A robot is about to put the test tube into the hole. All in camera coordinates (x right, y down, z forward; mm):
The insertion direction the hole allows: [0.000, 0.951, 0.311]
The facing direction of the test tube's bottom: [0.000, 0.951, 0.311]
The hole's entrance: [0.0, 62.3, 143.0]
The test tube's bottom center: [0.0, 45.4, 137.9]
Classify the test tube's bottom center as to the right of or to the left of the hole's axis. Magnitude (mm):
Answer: 0.0 mm
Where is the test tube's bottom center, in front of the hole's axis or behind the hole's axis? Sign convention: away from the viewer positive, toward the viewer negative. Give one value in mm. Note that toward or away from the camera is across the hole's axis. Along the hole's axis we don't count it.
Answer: 0.3
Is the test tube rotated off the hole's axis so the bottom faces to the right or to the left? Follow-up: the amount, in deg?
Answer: 0.0°
